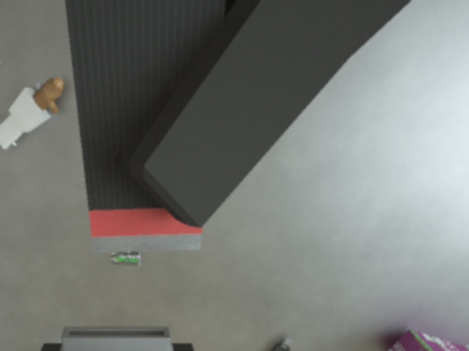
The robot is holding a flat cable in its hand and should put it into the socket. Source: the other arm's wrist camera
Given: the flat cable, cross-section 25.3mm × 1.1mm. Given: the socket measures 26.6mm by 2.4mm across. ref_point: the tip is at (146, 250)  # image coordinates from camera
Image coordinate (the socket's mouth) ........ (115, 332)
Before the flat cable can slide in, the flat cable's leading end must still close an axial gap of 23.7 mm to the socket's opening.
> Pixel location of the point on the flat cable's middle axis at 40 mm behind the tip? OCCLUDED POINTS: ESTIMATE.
(145, 22)
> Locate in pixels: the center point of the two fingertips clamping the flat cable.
(147, 195)
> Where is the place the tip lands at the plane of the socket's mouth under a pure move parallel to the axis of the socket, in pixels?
(144, 331)
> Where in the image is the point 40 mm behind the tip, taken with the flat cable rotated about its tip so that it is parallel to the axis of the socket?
(151, 25)
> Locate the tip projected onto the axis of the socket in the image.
(112, 251)
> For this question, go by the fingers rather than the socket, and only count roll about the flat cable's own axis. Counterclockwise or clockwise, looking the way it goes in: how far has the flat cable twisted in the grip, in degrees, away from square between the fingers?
clockwise, 24.1 degrees
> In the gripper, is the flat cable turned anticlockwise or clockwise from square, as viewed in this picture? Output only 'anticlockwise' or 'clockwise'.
clockwise
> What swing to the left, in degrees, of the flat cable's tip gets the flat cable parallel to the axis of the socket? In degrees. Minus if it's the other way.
1.7
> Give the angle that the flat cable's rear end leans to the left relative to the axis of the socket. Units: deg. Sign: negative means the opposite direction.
1.7
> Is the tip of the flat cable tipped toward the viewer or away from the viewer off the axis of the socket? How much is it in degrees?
away, 3.2 degrees
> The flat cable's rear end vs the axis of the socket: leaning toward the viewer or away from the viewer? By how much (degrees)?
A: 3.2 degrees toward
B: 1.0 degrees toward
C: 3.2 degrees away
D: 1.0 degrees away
A
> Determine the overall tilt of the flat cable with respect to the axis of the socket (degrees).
3.6 degrees
